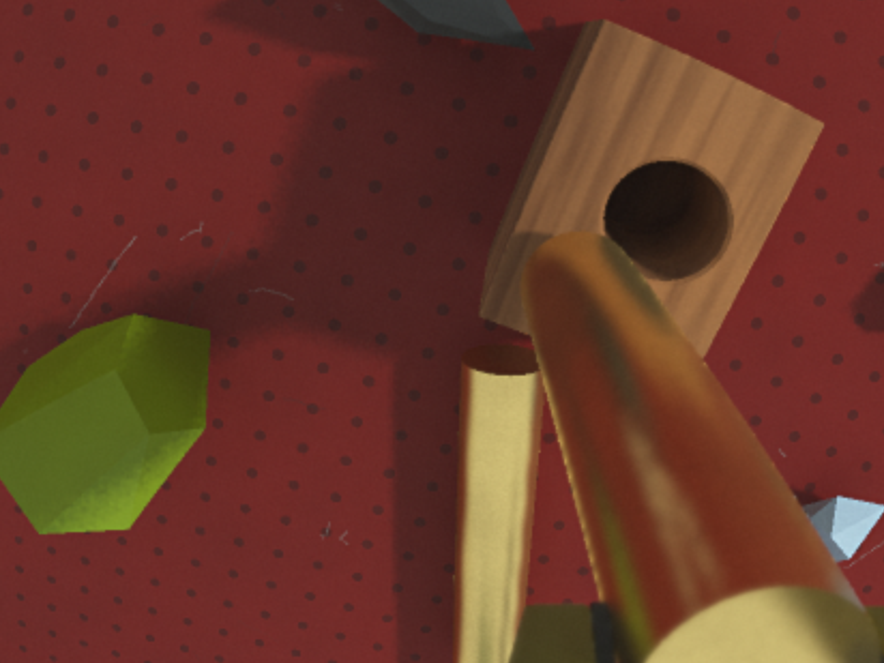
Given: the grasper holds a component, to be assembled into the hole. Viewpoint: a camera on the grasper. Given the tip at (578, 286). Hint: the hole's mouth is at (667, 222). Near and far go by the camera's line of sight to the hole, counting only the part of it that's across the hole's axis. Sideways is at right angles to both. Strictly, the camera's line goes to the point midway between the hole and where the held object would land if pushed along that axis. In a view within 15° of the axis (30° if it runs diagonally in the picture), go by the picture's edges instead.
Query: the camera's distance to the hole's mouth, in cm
17.0 cm
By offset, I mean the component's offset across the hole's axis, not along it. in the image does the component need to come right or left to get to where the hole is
right
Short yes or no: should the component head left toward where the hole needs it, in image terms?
No
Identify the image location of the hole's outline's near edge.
(644, 165)
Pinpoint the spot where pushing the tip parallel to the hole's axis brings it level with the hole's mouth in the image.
(576, 275)
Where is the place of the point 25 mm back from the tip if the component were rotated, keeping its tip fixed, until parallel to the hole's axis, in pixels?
(586, 331)
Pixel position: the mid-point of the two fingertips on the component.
(725, 624)
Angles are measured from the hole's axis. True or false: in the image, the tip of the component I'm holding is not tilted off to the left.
False
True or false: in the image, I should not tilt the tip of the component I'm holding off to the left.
True
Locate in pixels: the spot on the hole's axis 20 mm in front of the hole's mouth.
(684, 248)
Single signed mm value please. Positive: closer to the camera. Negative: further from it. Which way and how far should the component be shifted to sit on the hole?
4
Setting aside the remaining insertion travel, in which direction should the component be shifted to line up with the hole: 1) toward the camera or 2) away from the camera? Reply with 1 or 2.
1
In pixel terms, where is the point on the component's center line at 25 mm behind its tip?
(600, 332)
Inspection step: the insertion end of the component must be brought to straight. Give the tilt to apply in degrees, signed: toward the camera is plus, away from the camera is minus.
-2°
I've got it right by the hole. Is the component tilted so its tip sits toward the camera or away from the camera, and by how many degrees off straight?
Tip toward the camera, 2°
